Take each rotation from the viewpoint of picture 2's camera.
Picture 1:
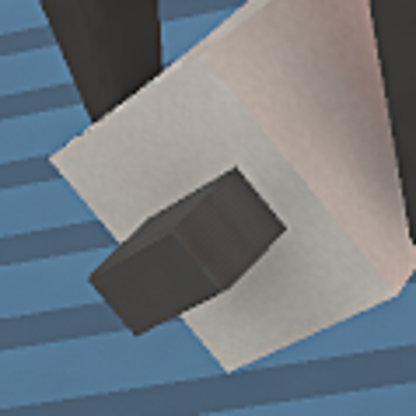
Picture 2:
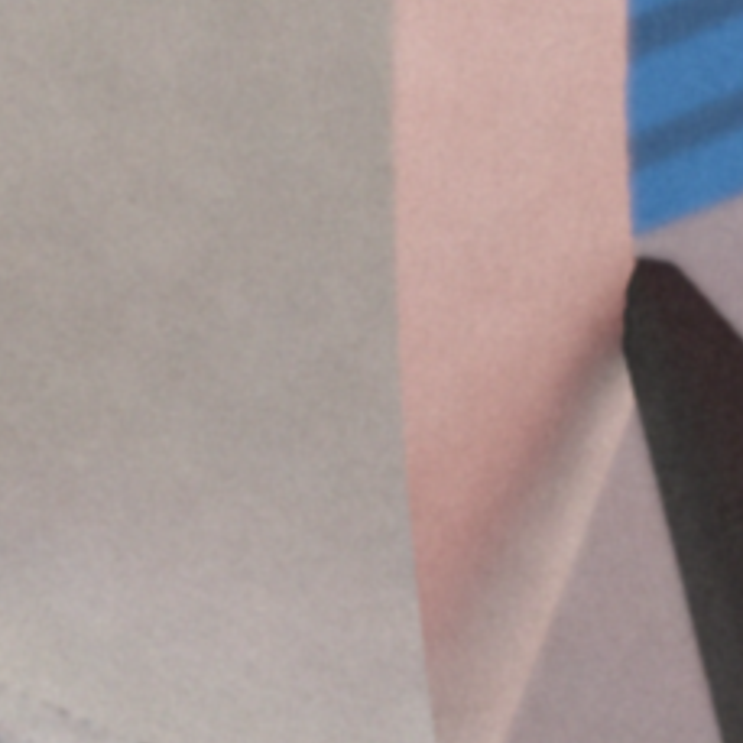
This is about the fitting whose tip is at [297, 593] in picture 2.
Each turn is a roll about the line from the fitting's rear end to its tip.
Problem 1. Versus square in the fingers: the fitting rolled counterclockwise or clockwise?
clockwise
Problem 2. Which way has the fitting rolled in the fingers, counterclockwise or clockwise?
clockwise
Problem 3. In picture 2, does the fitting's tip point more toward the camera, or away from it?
away
